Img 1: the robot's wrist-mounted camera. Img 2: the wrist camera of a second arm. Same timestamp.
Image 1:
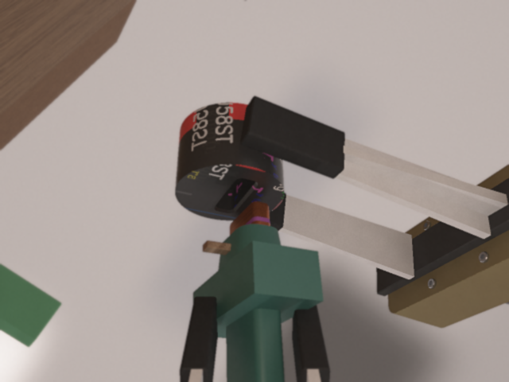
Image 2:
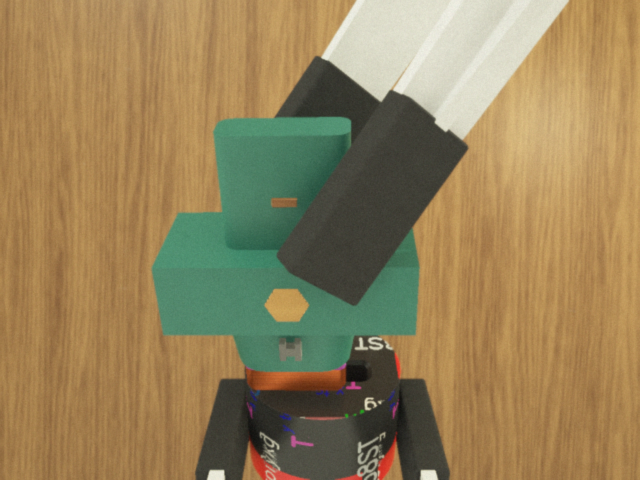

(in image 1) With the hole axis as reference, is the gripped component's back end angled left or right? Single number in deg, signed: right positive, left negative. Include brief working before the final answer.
Tip at (248, 215)
50 mm back along its center line: (252, 336)
If it were straight, that would be at (249, 335)
The difference has a component of 3.8 px right
At about 2.72 px/mm, that's 3.8 / 2.72 = 1.4 mm
Its back end leans asin(1.4 / 50) = 2° that way, so its tip points left
Final answer: +2

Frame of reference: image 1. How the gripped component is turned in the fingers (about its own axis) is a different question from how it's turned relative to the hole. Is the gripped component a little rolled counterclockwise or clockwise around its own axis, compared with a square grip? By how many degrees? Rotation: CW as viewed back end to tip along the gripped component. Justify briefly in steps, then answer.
Across its tip, its midline runs from (240, 213) to (255, 216)
Square in the fingers, that would run from (239, 215) to (256, 214)
So it's rolled about 26° clockwise
Final answer: clockwise, 26°

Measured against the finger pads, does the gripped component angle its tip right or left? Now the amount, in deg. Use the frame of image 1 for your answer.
left, 2°

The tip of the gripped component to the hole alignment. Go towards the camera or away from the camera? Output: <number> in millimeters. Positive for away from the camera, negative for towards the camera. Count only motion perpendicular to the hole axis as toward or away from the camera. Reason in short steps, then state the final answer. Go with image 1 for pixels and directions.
Image 1: tip at (248, 215), hole at (235, 196)
Image 2: tip at (297, 381), hole at (321, 370)
Let g be the gap along the axis, d the offset away from image 1's camera, and s the offset to the right in image 1
s ≈ 5.4 mm
In image 1 it looks 7.5 mm out along the axis: 0.86 g + 0.51 d - 0.01 s = 7.5
In image 2 it looks -6.4 mm across the axis (right is positive): -0.92 d + 0.39 s = -6.4
Solving: g = 3.3 mm, d = 9.2 mm
Final answer: -9.2

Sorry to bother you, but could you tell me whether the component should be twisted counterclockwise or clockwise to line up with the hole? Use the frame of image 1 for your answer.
Counterclockwise

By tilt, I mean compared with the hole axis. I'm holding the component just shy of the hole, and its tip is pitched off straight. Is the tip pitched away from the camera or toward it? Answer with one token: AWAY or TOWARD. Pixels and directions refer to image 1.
TOWARD

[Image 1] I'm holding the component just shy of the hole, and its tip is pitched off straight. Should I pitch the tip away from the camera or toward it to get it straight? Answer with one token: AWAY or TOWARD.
AWAY

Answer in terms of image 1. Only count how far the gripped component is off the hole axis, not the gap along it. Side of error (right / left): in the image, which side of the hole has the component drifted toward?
Right
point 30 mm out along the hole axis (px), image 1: (234, 266)
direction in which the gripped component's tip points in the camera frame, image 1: [-0.04, -0.87, 0.49]
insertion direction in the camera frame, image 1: [-0.01, -0.85, 0.52]
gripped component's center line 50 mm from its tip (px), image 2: (287, 213)
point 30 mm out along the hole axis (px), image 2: (321, 278)
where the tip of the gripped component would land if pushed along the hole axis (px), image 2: (297, 390)
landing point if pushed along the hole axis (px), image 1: (248, 207)
